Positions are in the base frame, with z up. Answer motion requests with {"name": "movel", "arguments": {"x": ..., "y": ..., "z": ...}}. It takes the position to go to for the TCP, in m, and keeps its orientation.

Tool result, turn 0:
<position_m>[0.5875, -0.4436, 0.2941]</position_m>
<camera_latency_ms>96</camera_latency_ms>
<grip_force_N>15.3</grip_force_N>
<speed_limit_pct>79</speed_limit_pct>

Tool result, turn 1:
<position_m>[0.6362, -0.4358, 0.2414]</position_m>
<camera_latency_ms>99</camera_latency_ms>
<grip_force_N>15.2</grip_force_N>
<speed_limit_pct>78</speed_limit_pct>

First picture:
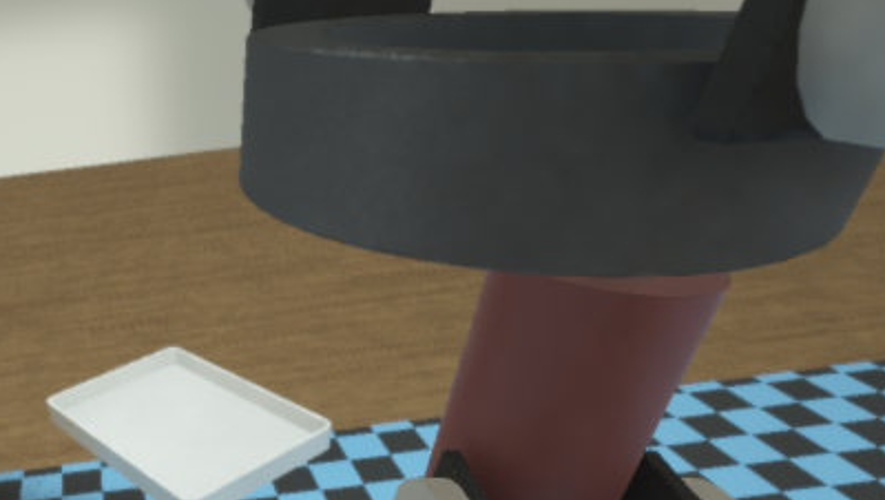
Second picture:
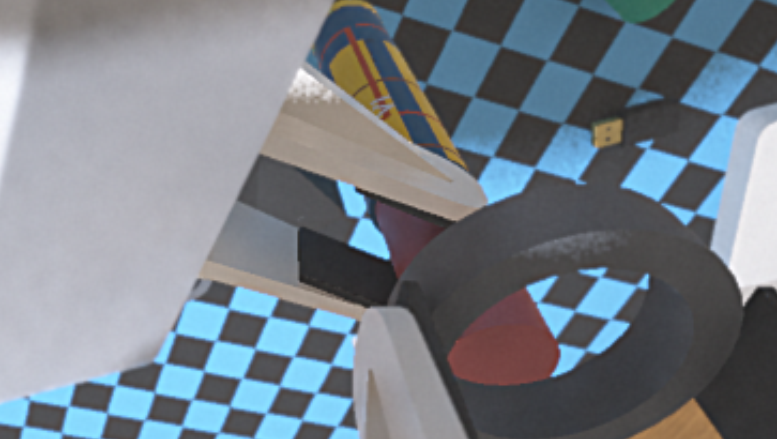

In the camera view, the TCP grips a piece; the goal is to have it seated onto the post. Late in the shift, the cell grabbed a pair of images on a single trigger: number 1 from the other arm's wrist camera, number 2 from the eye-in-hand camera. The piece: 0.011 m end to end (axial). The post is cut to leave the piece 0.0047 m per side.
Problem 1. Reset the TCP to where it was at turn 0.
{"name": "movel", "arguments": {"x": 0.5875, "y": -0.4436, "z": 0.2941}}
